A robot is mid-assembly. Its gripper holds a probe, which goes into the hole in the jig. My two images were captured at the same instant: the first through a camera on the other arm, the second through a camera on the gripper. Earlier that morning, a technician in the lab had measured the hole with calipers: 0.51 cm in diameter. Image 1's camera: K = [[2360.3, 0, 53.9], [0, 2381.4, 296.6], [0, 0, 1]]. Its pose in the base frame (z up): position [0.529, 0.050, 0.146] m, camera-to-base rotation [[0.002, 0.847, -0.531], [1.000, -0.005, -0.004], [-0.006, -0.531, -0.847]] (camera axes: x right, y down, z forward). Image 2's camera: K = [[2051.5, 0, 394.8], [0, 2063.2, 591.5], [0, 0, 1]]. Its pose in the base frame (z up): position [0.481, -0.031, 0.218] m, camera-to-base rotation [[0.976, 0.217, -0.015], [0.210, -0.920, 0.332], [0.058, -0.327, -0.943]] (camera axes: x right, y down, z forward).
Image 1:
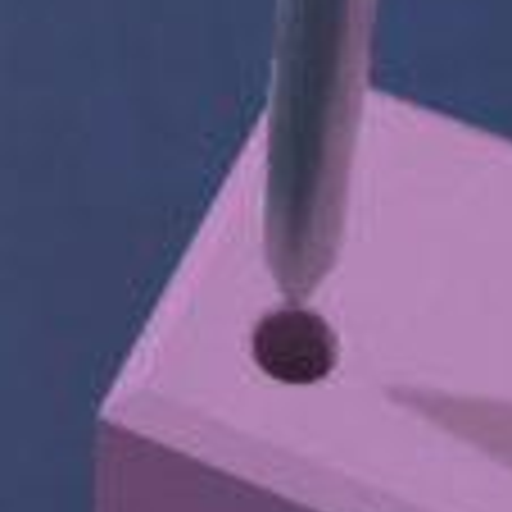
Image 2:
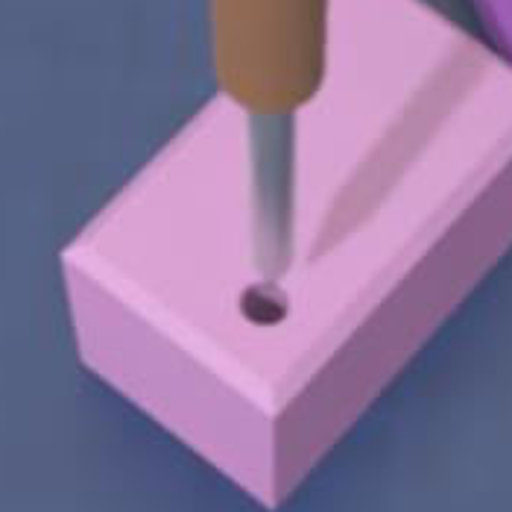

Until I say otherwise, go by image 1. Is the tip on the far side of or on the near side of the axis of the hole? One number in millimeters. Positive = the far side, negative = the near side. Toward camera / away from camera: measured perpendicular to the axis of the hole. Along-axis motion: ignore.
-1
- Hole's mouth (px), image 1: [297, 343]
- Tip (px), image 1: [292, 309]
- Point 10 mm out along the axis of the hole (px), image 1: [312, 248]
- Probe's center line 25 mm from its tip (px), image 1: [324, 28]
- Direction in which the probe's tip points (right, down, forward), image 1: [0.03, 0.53, 0.85]
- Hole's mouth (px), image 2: [265, 301]
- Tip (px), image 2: [272, 286]
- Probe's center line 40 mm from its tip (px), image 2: [270, 65]
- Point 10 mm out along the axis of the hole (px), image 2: [265, 254]
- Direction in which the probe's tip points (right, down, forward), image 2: [-0.05, 0.31, 0.95]
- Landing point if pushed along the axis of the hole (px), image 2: [272, 309]
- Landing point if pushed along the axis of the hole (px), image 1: [285, 356]
